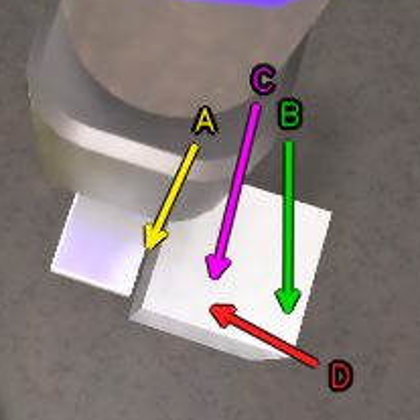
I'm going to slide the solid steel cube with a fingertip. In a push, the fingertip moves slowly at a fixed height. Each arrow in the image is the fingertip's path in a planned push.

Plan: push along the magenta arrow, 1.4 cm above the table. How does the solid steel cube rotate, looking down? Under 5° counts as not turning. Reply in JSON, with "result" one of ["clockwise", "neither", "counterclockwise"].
{"result": "neither"}
